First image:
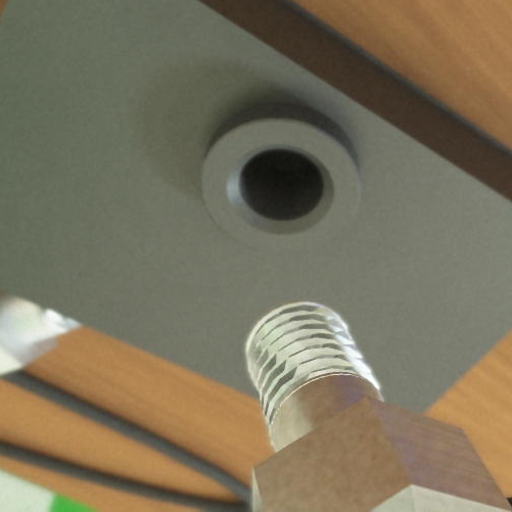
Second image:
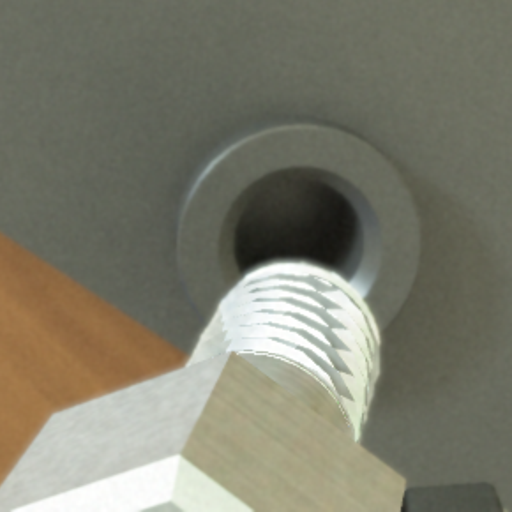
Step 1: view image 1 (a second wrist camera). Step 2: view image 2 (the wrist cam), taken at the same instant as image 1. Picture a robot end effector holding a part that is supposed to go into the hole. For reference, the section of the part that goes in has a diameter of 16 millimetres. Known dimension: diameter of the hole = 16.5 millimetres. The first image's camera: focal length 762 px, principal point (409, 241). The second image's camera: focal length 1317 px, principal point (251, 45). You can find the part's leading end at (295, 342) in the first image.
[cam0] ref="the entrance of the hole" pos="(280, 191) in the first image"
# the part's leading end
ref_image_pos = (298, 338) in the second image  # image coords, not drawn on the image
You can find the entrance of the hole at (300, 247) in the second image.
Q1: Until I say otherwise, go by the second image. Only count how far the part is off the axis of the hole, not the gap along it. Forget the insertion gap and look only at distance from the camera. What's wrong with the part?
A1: Too close to the camera.

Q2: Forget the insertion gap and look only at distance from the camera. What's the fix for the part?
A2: Move it away from the camera.

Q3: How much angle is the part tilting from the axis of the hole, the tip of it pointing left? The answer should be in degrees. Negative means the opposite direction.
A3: -17

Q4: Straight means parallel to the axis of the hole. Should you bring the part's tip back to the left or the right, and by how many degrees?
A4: The left, 17°
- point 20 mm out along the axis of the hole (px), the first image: (274, 252)
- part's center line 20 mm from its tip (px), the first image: (331, 427)
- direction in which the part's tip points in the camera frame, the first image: [-0.35, -0.45, 0.82]
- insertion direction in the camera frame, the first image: [-0.08, -0.58, 0.81]
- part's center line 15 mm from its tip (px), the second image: (266, 417)
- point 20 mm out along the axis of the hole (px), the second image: (319, 294)
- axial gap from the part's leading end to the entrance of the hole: 40.7 mm
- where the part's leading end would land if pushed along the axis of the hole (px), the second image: (265, 232)
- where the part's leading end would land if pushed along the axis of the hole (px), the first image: (304, 199)

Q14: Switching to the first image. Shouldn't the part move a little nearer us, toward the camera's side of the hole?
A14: Yes
